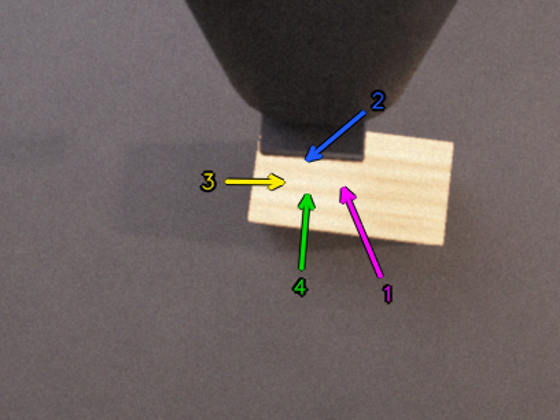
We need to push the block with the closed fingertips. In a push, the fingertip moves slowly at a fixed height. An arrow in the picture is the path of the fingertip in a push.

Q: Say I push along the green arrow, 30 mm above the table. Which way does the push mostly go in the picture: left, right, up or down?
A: up

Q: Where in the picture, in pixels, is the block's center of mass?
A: (347, 187)

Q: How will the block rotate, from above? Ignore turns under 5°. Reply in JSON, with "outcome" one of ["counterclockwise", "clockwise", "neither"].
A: {"outcome": "clockwise"}
